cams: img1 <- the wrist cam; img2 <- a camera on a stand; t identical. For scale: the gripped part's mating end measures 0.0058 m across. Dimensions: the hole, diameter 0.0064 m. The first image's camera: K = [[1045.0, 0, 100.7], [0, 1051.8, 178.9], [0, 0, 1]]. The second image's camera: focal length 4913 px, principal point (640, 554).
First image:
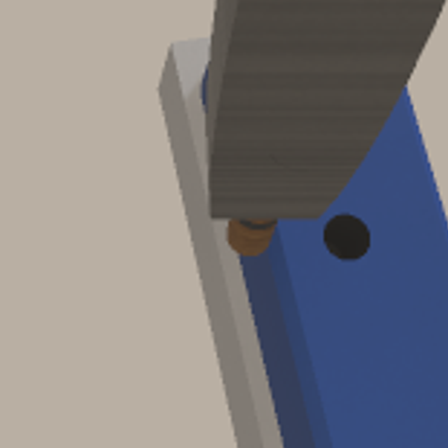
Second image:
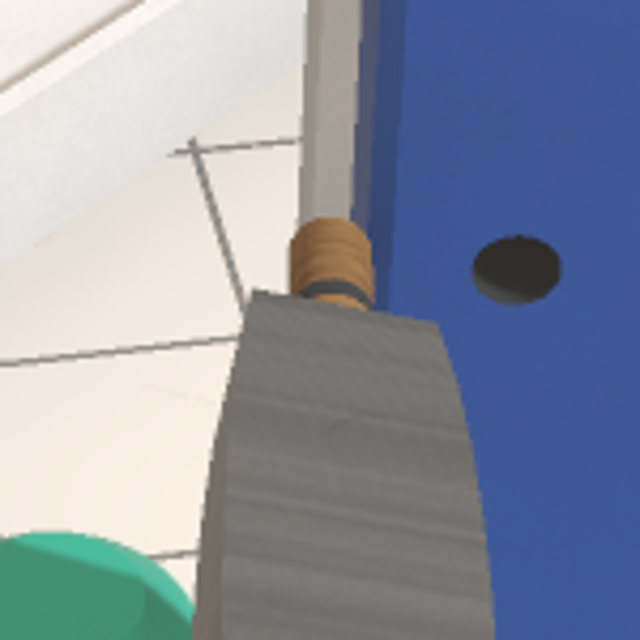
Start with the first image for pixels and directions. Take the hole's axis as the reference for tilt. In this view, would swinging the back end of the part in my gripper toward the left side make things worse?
Yes
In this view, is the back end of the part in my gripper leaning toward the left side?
Yes
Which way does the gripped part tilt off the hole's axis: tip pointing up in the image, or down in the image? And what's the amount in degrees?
Down, 8.3°
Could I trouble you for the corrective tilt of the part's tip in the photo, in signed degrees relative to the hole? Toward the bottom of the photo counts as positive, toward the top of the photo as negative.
-8.3°
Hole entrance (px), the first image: (346, 237)
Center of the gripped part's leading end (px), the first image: (248, 236)
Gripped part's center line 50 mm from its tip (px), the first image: (319, 6)
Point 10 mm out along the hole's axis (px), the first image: (369, 215)
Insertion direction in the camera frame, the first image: [-0.06, 0.32, 0.94]
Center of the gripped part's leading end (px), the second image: (329, 250)
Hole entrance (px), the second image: (516, 270)
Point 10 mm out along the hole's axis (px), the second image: (526, 364)
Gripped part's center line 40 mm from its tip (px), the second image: (339, 578)
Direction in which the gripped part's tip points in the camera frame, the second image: [-0.07, -0.57, 0.82]
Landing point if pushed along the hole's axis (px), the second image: (329, 245)
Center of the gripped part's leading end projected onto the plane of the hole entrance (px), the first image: (247, 237)
